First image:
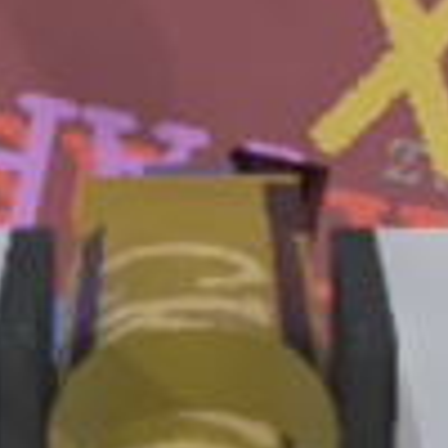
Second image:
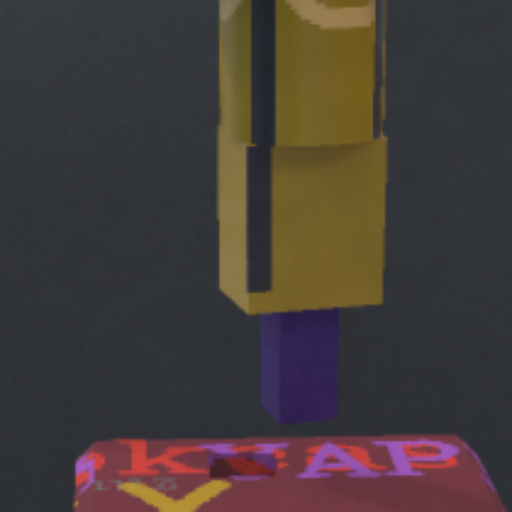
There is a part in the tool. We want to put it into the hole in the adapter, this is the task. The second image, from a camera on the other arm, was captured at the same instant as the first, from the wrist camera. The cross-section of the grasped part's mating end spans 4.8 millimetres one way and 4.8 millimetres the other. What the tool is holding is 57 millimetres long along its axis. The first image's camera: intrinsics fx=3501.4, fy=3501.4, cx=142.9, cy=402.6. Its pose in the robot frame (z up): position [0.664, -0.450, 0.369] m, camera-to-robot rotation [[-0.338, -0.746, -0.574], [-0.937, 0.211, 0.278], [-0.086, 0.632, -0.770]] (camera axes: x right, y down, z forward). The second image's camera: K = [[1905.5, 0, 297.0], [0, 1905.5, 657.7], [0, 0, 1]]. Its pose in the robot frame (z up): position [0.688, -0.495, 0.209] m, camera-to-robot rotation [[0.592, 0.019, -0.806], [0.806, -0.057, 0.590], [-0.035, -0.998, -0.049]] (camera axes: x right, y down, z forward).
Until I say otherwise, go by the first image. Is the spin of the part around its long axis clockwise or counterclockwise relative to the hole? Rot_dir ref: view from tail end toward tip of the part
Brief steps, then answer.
Across its tip, its midline runs from x=143, y=207 to x=234, y=206
Matched to the hole, that would run from x=144, y=197 to x=233, y=216
So it's rolled about 13° counterclockwise
So: counterclockwise
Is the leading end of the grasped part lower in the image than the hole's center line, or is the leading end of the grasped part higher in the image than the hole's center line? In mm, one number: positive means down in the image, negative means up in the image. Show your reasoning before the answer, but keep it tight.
Tip at x=188, y=206, hole at x=269, y=205
Gap along the axis ≈ 4.3 mm
Pushed straight in, it lands at x=188, y=188
Its miss has a component of 16.8 px up in the image
Scale that way ≈ 18.16 px/mm
Offset = 16.8 / 18.16 = 0.9 mm
So: -0.9
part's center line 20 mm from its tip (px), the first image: x=190, y=306
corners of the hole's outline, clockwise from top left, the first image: x=231, y=146, x=330, y=167, x=307, y=264, x=209, y=242
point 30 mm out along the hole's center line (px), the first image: x=283, y=358
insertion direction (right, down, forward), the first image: [0.01, -0.29, 0.96]
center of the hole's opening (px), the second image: x=243, y=464
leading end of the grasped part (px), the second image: x=298, y=413
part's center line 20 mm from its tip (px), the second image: x=301, y=158
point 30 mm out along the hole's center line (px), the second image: x=243, y=80
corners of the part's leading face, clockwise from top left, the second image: x=261, y=406, x=317, y=401, x=337, y=419, x=279, y=425
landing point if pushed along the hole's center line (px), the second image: x=298, y=463
